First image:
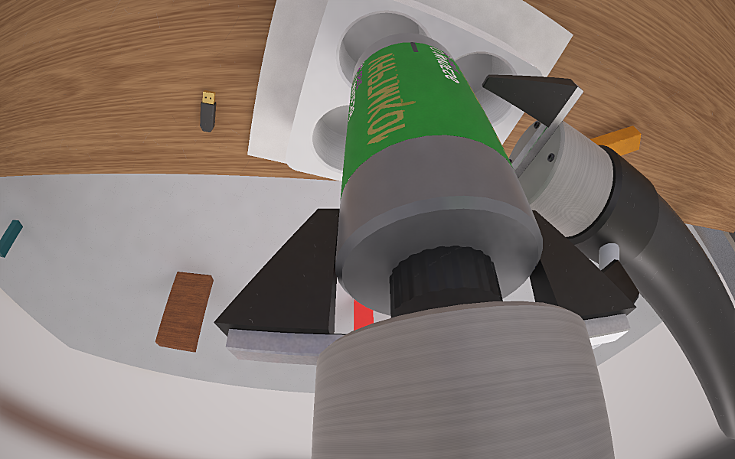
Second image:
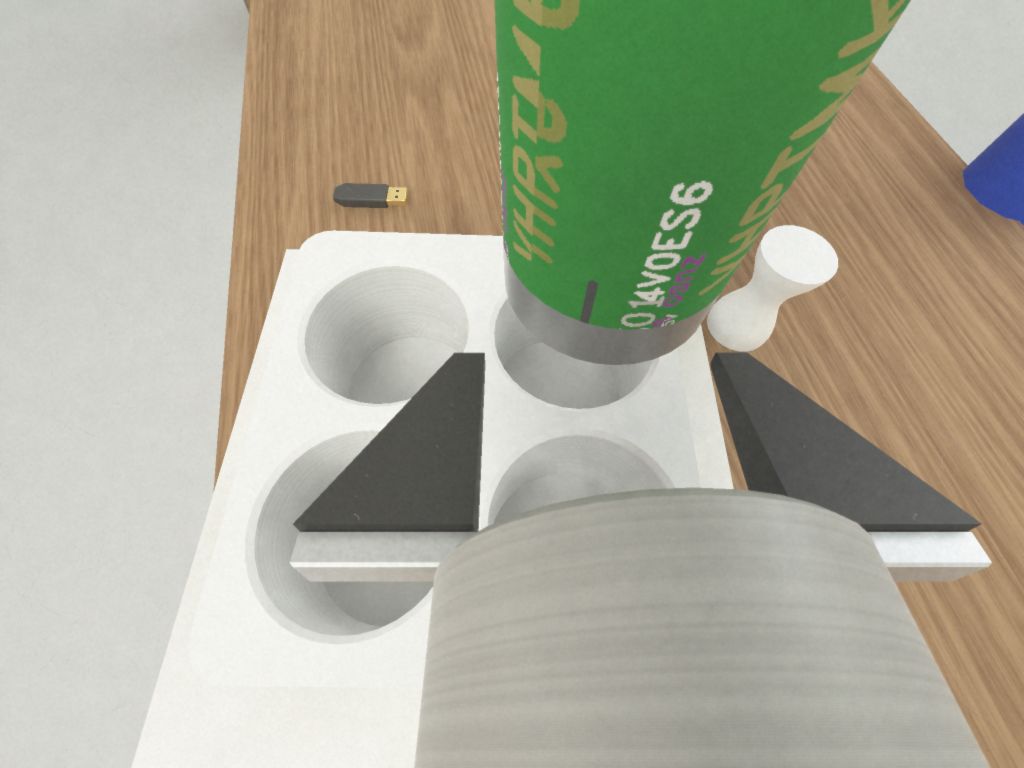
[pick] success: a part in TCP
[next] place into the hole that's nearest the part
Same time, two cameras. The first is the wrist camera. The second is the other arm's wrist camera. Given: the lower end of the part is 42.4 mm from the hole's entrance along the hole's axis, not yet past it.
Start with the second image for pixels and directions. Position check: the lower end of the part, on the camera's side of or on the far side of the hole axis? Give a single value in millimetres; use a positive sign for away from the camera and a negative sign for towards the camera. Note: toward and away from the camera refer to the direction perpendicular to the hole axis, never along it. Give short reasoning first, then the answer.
The second image: leading end at (605, 280), hole at (575, 332)
The first image: leading end at (406, 81), hole at (386, 57)
Let g be the gap along the axis, d the offset away from the second image's camera, and s the offset to the right in the second image
s ≈ 4.5 mm
In the second image it looks 17.3 mm out along the axis: 0.55 g + 0.83 d - 0.02 s = 17.3
In the first image it looks 16.1 mm out along the axis: 0.32 g - 0.73 d - 0.61 s = 16.1
Solving: g = 42.5 mm, d = -7.2 mm
Answer: -7.2
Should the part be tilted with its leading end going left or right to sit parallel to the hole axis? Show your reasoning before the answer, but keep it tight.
Leading end at (605, 280)
50 mm back along its center line: (648, 119)
If it were straight, that would be at (658, 122)
The difference has a component of 10.0 px left
At about 4.98 px/mm, that's 10.0 / 4.98 = 2.0 mm
Its tail end leans asin(2.0 / 50) = 2° that way, so its leading end points right
Answer: Left
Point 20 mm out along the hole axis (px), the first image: (388, 67)
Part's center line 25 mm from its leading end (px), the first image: (410, 101)
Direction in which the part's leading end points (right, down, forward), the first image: [0.00, -0.77, 0.64]
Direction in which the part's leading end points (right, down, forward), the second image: [0.01, 0.45, 0.89]
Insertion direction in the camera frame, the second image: [-0.03, 0.43, 0.90]
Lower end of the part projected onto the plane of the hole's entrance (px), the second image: (581, 350)
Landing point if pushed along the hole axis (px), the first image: (398, 59)
